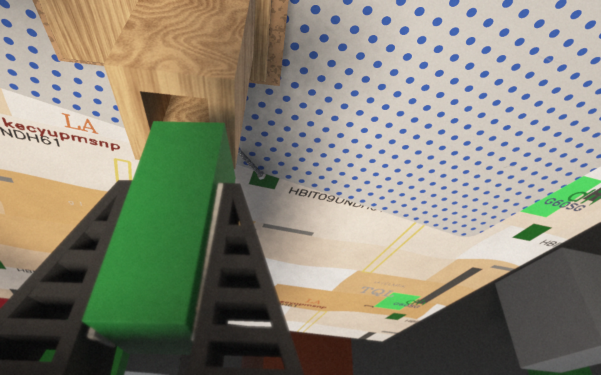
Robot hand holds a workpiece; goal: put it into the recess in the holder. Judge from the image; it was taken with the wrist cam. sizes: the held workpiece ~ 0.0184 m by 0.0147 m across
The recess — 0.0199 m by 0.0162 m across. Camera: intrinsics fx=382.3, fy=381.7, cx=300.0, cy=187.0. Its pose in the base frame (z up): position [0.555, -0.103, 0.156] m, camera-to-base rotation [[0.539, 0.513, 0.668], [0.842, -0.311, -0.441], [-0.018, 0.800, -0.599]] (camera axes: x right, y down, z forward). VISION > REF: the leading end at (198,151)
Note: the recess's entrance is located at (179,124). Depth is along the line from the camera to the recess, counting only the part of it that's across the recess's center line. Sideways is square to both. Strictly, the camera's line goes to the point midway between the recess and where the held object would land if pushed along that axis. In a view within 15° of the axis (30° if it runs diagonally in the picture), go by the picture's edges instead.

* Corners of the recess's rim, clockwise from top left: (139,91), (207,98), (212,152), (154,146)
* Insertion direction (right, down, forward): [0.02, -0.80, 0.60]
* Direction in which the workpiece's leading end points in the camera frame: [0.02, -0.80, 0.60]
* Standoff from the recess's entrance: 15.7 mm
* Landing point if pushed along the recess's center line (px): (209,105)

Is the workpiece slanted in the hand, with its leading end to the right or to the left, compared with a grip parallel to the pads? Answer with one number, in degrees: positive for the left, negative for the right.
0

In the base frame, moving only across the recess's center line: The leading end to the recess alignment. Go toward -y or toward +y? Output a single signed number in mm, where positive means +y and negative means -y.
-11.5

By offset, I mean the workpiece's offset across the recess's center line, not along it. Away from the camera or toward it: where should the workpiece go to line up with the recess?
Away from it

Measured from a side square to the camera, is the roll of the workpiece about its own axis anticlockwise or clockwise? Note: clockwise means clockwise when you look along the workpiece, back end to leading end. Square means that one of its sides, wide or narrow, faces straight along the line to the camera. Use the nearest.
Anticlockwise

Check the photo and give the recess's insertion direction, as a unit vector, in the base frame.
[0.00, 0.00, -1.00]

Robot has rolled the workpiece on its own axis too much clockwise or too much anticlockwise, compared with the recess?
anticlockwise

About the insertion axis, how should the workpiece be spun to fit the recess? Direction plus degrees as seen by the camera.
CW 7°
